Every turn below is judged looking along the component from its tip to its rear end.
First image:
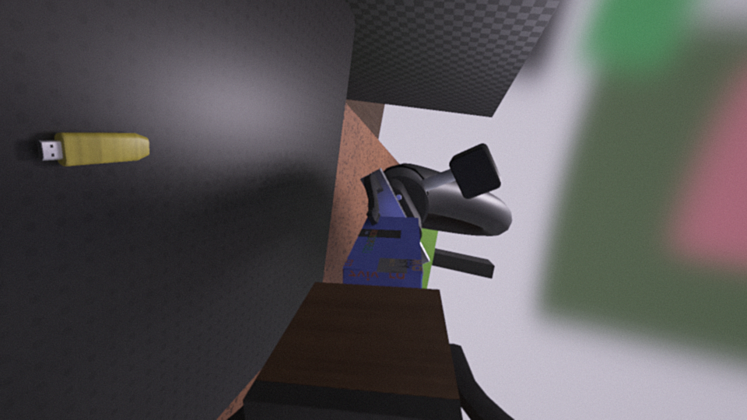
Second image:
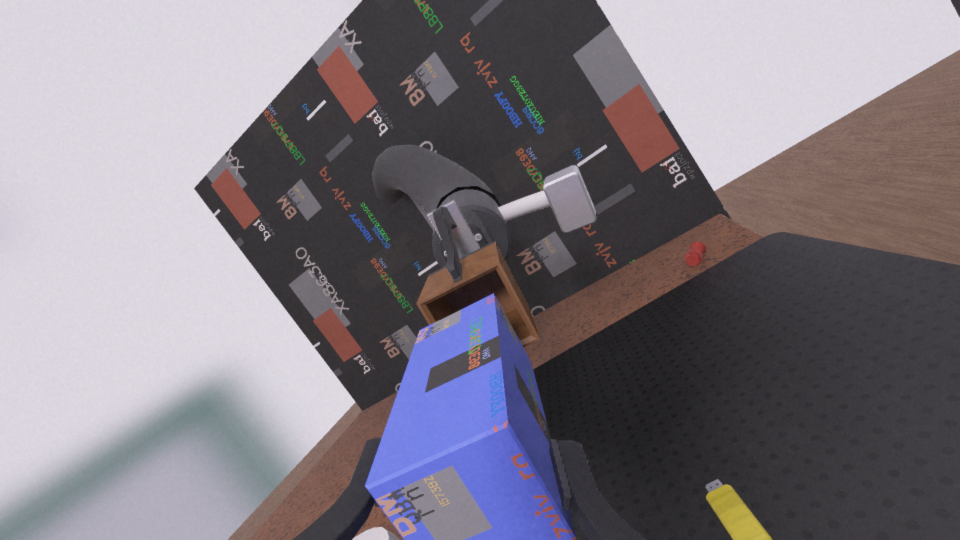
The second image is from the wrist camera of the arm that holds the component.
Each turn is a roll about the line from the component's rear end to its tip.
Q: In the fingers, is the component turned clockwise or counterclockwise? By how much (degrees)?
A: 29° clockwise

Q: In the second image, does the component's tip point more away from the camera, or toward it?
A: Away

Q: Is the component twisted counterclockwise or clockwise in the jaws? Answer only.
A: Clockwise
